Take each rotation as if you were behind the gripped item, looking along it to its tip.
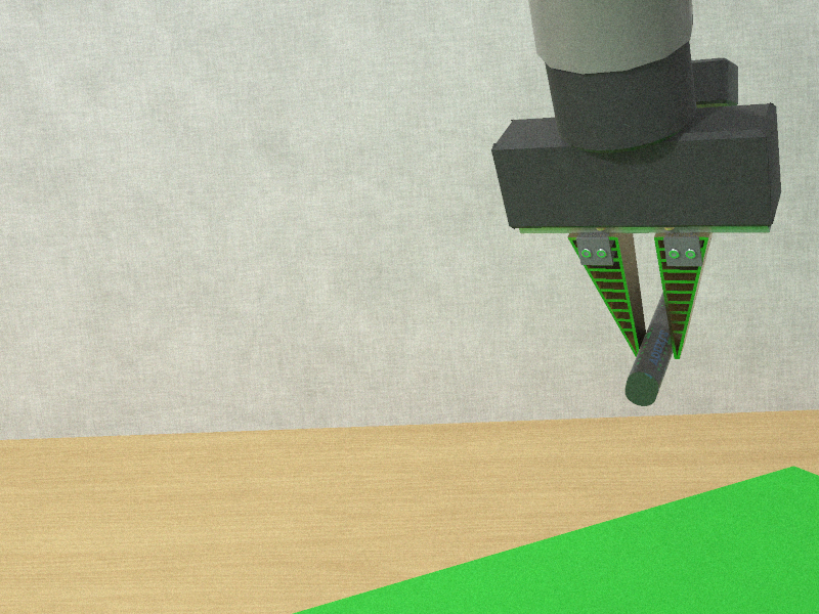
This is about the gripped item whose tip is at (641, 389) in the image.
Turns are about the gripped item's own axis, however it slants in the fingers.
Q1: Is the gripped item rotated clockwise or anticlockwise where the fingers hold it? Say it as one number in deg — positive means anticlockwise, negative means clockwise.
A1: 17
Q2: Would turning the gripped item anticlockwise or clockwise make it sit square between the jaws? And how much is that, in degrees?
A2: 17° clockwise
